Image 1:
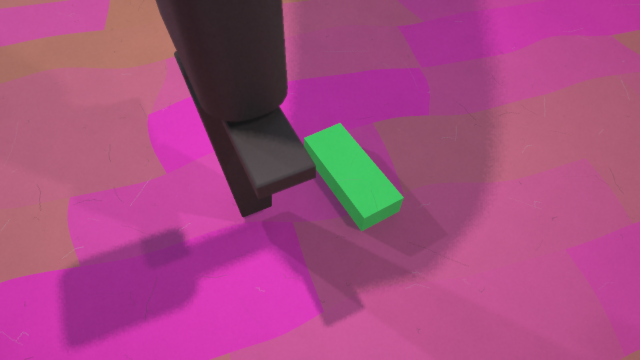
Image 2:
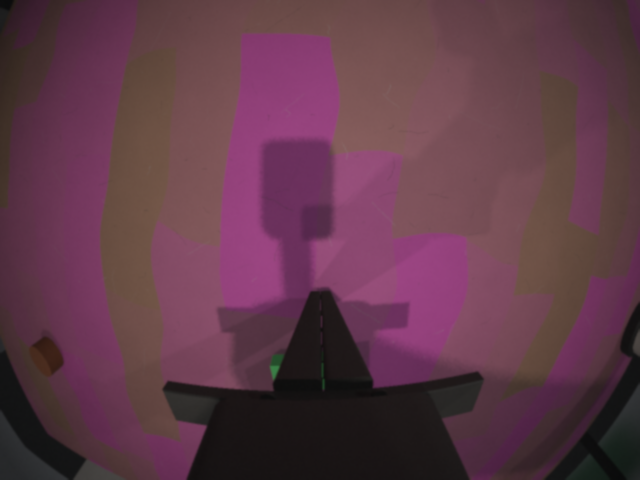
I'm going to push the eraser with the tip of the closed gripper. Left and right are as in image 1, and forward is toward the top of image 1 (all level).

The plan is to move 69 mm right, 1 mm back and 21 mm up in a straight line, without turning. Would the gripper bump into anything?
No.
